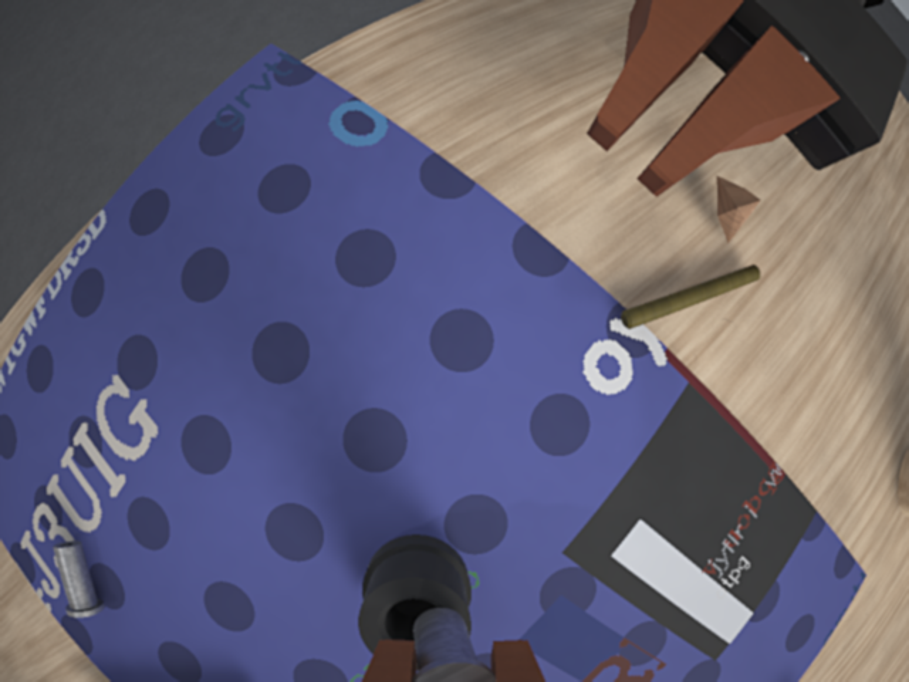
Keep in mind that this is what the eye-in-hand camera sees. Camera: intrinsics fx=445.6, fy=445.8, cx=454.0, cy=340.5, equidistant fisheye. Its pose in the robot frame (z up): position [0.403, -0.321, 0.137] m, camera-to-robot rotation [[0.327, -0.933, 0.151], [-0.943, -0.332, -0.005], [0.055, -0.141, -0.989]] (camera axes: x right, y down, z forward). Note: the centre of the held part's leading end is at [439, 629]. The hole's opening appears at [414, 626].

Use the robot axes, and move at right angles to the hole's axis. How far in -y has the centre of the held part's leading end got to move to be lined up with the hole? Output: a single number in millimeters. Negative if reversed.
-5.6
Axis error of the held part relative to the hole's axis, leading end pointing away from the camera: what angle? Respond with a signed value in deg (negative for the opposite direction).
-2
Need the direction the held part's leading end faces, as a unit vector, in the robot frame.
[0.02, 0.09, -1.00]
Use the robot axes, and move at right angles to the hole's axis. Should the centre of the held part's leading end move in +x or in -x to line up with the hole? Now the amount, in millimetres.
2.9 mm -x
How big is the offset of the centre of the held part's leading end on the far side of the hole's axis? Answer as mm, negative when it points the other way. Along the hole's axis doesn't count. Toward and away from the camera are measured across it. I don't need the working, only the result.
-1.0
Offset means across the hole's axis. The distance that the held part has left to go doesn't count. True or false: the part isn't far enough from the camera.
True
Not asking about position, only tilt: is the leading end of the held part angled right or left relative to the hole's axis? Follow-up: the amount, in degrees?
5 degrees left
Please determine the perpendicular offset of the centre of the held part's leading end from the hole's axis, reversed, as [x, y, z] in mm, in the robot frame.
[-2.9, 5.6, 0.0]
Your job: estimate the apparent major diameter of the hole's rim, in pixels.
62
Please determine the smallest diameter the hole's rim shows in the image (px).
50
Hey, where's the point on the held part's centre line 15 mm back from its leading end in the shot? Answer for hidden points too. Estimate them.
[447, 662]
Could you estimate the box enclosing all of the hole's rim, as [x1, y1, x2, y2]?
[383, 601, 445, 651]
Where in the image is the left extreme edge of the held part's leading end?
[413, 629]
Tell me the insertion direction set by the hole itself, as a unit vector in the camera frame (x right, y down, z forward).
[-0.05, 0.14, 0.99]
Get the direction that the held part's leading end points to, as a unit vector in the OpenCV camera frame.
[-0.14, 0.10, 0.99]
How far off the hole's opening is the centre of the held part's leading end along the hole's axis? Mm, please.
3.0 mm
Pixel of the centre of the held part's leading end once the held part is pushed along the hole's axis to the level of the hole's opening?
[439, 623]
